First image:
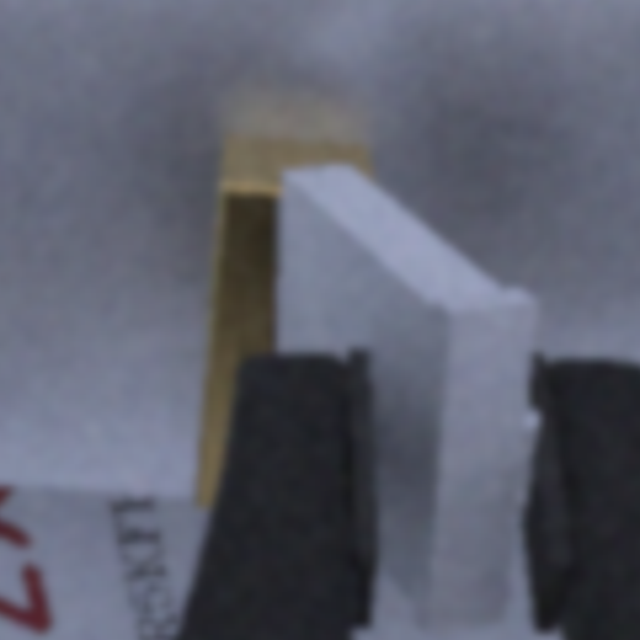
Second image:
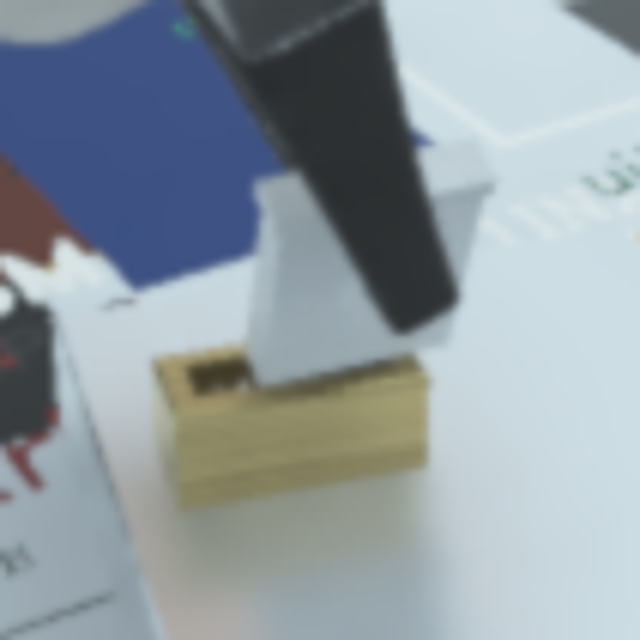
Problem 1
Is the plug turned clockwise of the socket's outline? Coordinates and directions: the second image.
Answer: No.
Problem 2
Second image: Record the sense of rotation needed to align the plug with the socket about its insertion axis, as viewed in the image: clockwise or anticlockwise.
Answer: clockwise
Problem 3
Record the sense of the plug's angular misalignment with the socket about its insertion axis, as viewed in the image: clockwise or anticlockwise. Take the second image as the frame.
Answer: anticlockwise
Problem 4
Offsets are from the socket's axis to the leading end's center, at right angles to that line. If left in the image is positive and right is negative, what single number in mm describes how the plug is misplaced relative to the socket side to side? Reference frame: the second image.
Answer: -5.9 mm
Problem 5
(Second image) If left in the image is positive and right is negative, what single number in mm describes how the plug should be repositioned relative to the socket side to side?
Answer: +5.9 mm
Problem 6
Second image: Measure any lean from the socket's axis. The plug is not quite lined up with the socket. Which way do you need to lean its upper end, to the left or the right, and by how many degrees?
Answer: To the left, 6°
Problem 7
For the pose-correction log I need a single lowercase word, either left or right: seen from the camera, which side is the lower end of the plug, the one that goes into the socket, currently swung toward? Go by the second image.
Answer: left
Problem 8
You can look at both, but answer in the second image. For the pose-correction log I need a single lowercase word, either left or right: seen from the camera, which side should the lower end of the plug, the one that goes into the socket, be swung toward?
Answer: right
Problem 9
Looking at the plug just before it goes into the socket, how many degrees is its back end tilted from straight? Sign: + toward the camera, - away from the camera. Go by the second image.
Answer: +21°
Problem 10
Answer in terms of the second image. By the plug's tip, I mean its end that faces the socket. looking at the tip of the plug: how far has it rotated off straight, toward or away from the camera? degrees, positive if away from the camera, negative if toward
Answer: +21°
